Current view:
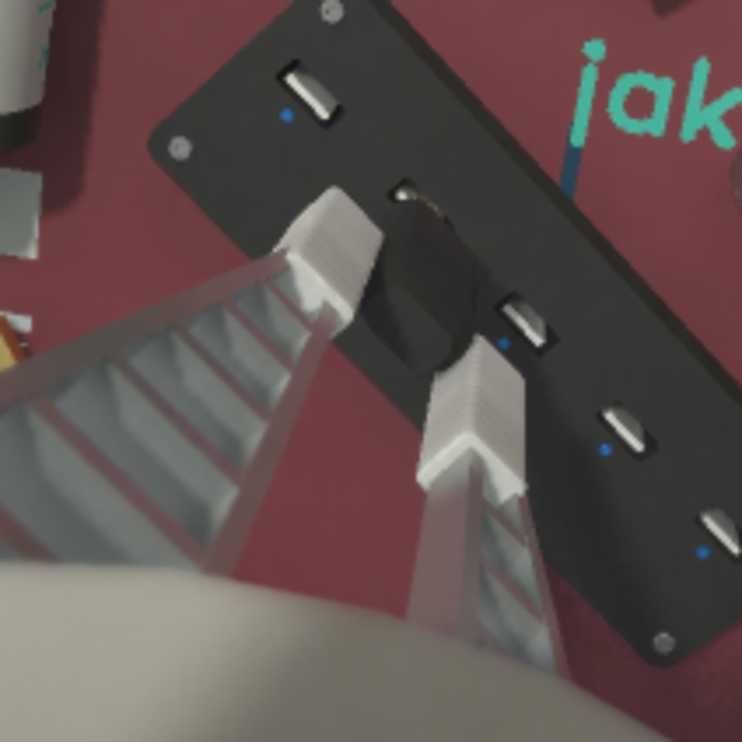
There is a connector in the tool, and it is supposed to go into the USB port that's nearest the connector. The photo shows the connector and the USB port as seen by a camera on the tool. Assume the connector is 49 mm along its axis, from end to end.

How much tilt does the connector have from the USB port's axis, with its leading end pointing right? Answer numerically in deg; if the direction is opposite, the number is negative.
0

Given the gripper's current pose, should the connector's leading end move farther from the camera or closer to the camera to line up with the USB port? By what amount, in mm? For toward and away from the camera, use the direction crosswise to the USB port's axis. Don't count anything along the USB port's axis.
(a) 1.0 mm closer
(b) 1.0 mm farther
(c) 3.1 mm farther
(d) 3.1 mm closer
c

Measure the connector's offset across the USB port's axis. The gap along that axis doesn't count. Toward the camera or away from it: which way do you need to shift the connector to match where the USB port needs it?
Away

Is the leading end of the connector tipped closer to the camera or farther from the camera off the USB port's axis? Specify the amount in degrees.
5° farther
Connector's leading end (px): (433, 228)
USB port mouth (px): (421, 211)
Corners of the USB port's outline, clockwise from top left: (384, 194), (407, 175), (457, 228), (434, 247)
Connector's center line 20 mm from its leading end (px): (424, 263)
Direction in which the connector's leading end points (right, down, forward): [0.00, -0.17, 0.99]
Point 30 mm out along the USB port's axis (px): (401, 276)
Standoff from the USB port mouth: 14.6 mm
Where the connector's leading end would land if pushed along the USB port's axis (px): (440, 199)
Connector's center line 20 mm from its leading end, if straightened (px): (421, 274)
